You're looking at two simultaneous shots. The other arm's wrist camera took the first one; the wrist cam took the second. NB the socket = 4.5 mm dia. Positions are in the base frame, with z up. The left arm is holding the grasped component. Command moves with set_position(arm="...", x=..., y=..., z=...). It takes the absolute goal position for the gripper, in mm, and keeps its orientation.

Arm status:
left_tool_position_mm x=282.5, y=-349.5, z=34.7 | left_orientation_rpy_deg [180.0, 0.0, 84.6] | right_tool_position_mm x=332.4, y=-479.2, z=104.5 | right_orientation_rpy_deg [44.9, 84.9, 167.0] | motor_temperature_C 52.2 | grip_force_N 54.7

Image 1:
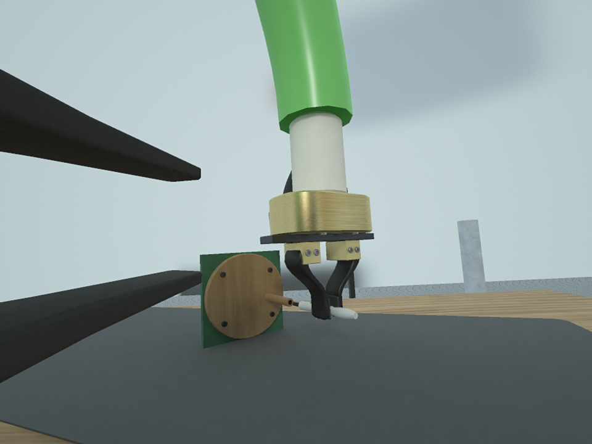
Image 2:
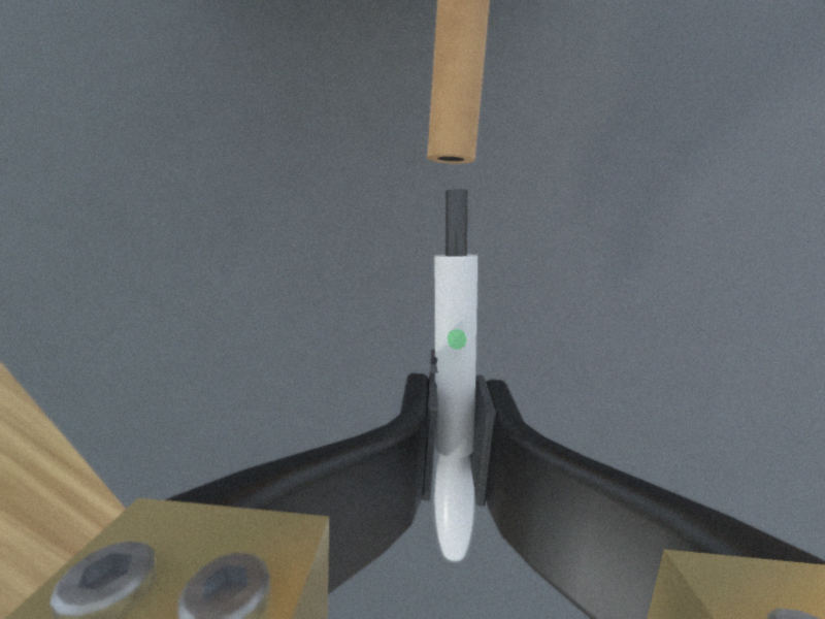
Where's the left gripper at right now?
x=282.5, y=-349.5, z=34.7

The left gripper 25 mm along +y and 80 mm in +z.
set_position(arm="left", x=282.5, y=-324.5, z=114.7)
